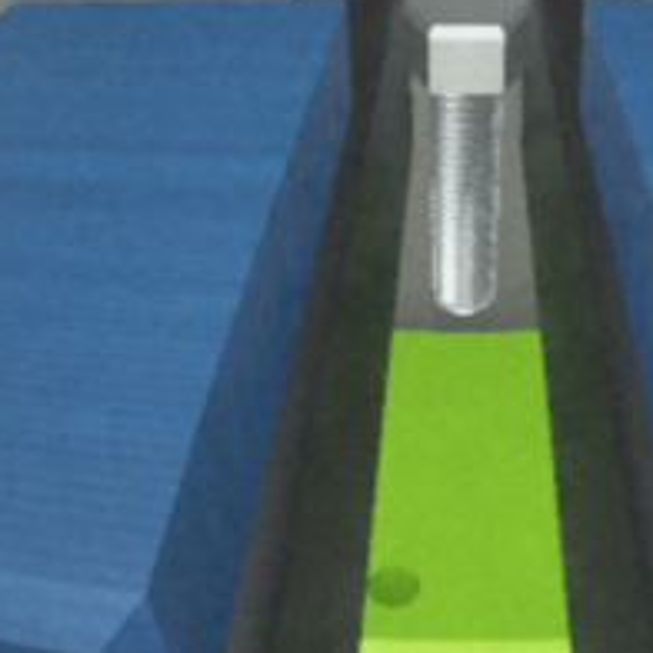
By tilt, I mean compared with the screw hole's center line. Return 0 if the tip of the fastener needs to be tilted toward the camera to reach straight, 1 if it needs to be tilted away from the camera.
0

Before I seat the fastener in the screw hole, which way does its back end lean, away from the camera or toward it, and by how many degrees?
Toward the camera, by 11 degrees.

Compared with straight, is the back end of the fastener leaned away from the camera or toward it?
Toward the camera

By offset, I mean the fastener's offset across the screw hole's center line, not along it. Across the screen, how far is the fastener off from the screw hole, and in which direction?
9.2 mm to the right
